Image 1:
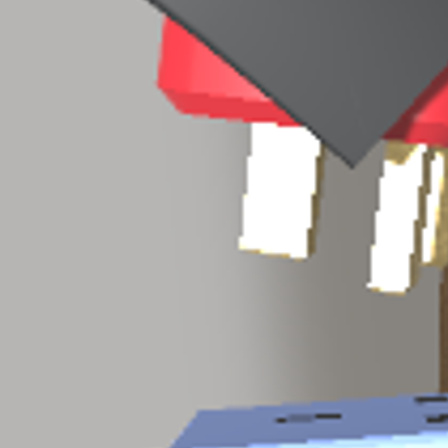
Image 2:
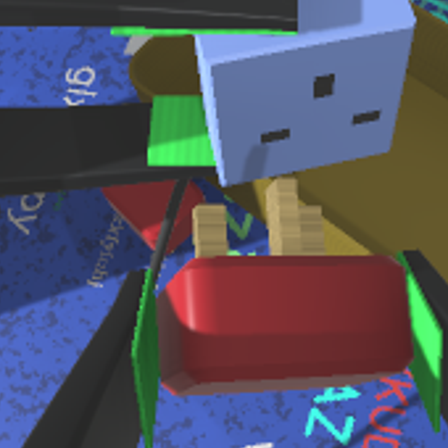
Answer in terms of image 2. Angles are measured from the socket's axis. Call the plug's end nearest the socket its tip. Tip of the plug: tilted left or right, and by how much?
Right by 10°
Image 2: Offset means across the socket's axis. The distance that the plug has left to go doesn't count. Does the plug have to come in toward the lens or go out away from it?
out
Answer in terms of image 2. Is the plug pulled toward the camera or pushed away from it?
pulled
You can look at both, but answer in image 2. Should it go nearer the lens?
No
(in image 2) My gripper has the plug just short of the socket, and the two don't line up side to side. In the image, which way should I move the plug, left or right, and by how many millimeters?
Right, 16.3 mm
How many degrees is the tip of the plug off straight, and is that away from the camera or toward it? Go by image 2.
9°, toward the camera
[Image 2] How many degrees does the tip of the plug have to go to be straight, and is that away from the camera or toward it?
9°, away from the camera
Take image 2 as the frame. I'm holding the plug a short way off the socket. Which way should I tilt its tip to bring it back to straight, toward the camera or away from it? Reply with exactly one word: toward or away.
away
